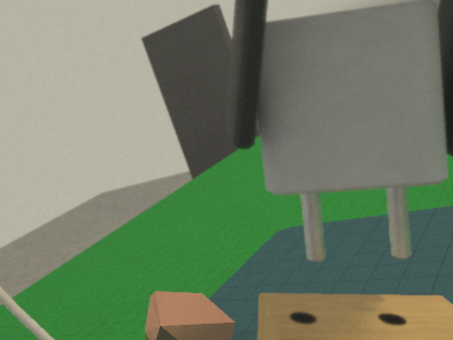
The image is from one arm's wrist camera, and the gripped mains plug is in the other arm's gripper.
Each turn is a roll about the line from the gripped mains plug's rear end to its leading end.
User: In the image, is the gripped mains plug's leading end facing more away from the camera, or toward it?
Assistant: Away
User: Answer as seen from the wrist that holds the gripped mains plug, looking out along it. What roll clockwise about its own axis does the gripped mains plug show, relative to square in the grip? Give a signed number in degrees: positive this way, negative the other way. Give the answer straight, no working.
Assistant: 12
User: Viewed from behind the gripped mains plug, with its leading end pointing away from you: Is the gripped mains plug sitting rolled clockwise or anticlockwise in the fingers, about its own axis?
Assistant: Clockwise
